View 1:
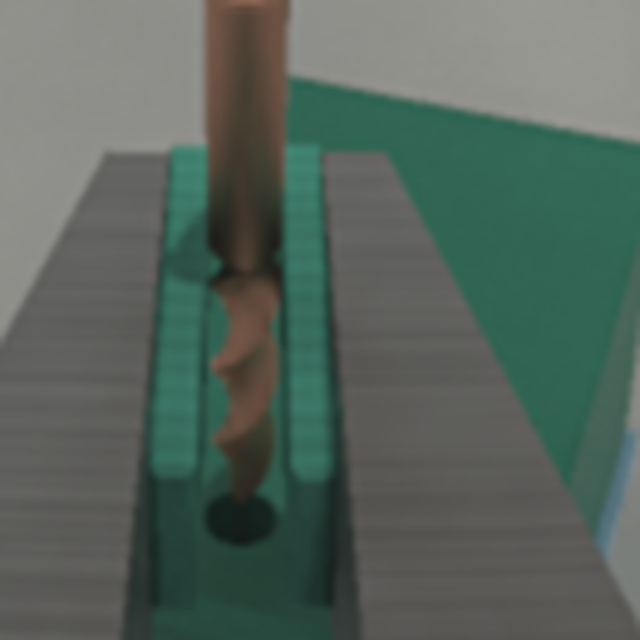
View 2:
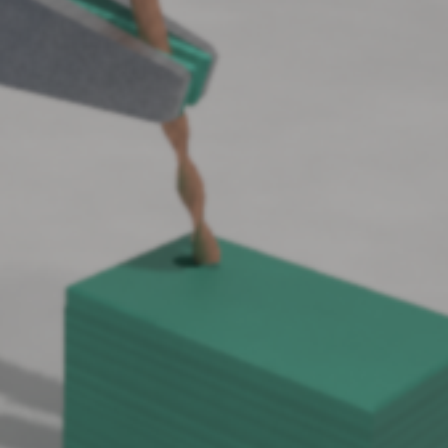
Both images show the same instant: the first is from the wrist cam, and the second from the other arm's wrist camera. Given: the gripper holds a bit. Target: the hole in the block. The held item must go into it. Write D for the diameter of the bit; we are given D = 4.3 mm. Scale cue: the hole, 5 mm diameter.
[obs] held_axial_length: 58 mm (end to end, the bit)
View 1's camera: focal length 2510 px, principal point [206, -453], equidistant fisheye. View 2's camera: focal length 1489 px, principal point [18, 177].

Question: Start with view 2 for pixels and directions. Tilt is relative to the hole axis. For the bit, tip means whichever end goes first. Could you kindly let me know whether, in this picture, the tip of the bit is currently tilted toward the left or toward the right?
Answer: The tip is tilted toward the right.

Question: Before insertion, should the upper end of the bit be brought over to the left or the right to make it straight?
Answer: right

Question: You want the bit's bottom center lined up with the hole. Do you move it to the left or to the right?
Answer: Left

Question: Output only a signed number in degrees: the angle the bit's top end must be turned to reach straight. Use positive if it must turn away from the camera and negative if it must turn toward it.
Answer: -5.6

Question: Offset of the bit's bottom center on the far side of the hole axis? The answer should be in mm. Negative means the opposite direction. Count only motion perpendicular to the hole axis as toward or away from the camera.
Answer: -1

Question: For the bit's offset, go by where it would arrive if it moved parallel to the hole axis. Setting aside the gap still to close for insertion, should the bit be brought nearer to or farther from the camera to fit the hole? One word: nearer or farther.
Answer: farther
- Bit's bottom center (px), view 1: [243, 474]
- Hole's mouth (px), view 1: [240, 518]
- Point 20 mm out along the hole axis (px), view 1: [241, 311]
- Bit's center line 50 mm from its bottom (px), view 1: [246, 67]
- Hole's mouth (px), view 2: [188, 261]
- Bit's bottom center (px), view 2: [208, 261]
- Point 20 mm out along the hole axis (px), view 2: [193, 143]
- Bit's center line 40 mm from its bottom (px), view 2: [148, 17]
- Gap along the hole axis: 1 mm
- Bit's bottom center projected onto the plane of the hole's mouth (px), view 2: [208, 265]
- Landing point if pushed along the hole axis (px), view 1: [243, 481]

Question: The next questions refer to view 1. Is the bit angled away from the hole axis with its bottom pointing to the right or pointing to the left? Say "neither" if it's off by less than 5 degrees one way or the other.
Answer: neither
